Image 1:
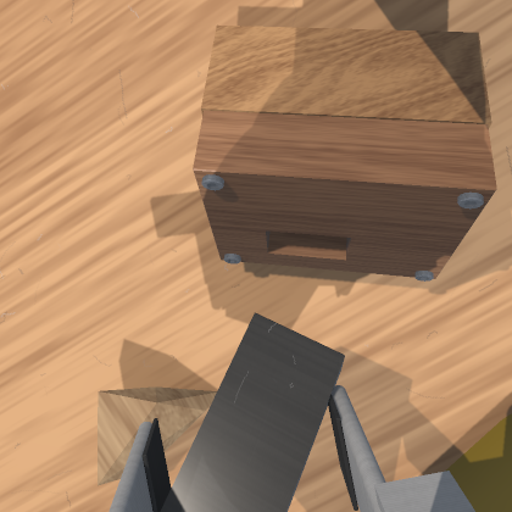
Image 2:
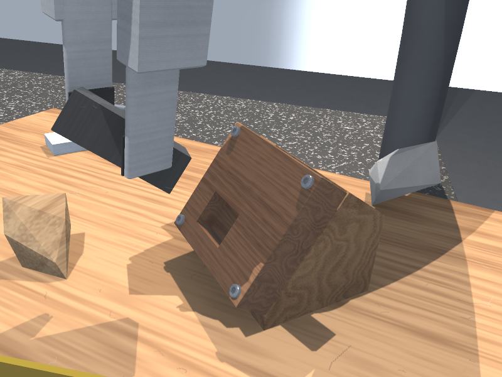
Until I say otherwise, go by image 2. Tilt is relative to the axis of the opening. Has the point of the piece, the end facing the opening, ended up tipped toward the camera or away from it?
Toward the camera
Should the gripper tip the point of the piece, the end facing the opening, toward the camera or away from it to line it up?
Away from it
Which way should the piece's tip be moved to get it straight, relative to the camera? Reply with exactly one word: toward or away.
away
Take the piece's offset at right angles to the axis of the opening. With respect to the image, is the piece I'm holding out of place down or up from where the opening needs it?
up
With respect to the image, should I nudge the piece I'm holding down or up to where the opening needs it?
down
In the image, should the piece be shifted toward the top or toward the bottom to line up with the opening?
Toward the bottom
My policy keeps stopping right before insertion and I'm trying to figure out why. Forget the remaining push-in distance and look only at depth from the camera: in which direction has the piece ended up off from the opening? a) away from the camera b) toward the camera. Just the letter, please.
b
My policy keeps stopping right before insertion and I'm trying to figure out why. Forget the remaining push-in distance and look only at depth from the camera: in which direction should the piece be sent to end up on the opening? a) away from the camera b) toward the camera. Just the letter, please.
a
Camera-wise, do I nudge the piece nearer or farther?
farther
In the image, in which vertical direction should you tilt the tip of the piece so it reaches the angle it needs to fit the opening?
Up
